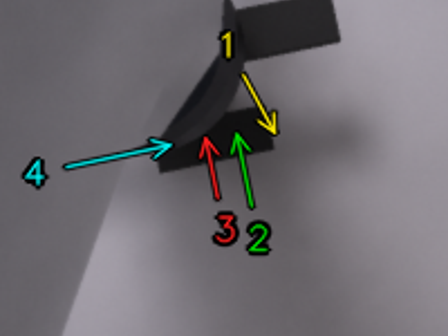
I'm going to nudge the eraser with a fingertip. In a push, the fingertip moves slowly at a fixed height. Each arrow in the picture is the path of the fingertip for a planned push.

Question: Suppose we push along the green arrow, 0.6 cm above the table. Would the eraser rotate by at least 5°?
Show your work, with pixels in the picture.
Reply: The push goes from (251, 206) to (237, 134).
In the picture, it goes mostly up.
The center of mass is at (213, 139).
The push's line passes right of the center of mass.
Pushing up, right of the center of mass, turns it counterclockwise.
Answer: Yes.
